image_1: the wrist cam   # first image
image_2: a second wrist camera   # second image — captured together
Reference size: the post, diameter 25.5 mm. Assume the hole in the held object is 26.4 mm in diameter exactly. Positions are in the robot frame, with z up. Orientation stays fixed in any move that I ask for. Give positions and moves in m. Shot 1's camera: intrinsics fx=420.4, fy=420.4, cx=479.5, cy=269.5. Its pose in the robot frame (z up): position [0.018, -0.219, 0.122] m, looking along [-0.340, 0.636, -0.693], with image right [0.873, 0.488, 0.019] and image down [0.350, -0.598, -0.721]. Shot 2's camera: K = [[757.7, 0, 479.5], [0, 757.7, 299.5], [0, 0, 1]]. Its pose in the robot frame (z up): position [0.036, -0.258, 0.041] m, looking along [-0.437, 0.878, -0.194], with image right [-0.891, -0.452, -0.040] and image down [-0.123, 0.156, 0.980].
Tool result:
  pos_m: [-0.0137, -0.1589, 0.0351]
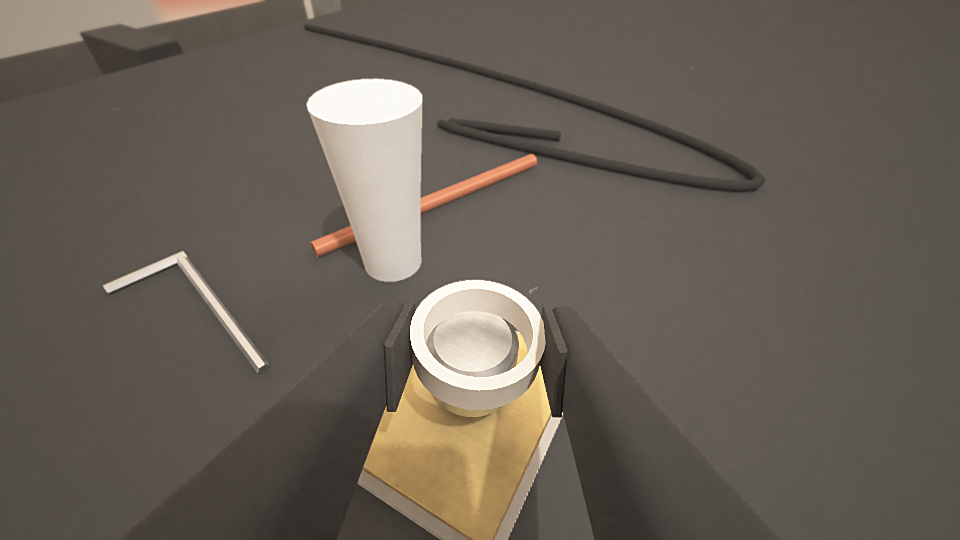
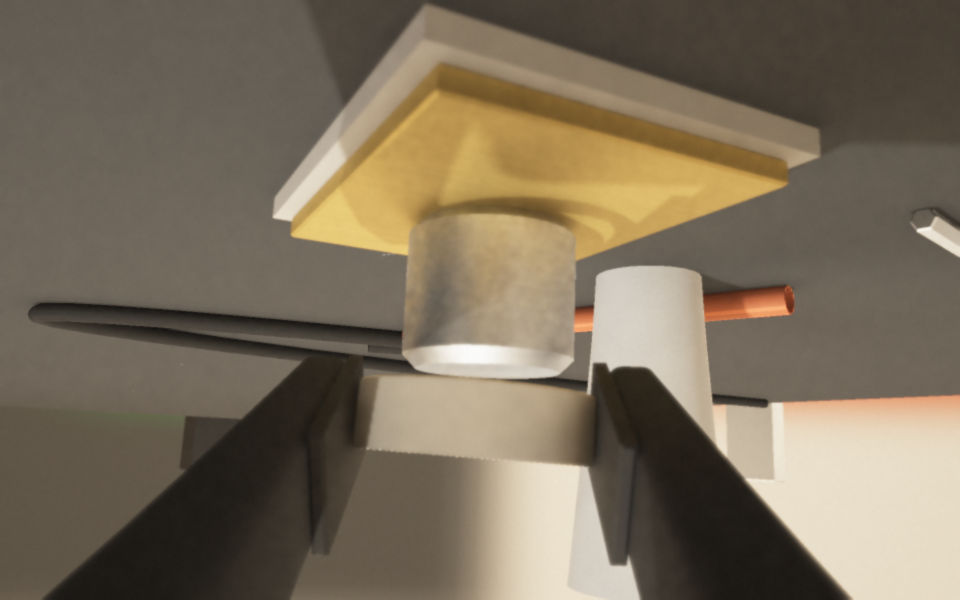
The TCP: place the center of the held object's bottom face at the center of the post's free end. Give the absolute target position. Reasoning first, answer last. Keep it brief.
Now at [-0.0137, -0.1589, 0.0351]
Move by [-0.0041, 0.0054, -0.0034]
x: -0.0137 - 0.0041 = -0.0178
y: -0.1589 + 0.0054 = -0.1535
z: 0.0351 - 0.0034 = 0.0317
=> [-0.0178, -0.1535, 0.0317]
